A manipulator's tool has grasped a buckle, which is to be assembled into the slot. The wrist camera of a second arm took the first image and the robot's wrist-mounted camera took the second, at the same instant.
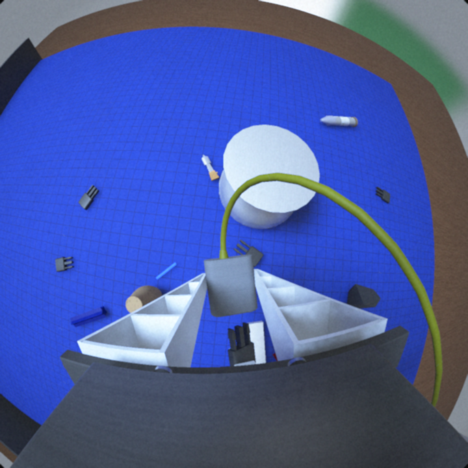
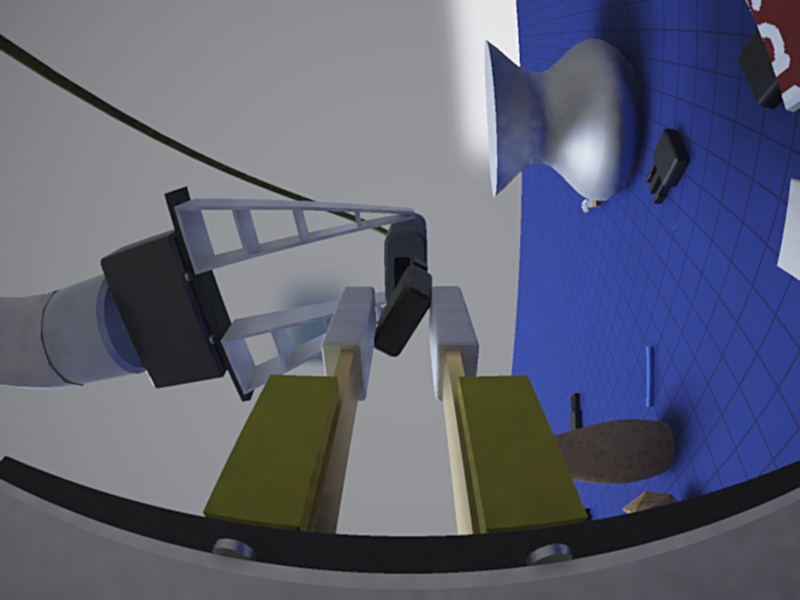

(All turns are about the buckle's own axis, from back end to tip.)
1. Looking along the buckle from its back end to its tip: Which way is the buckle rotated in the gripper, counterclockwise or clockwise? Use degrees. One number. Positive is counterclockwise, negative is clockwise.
-29
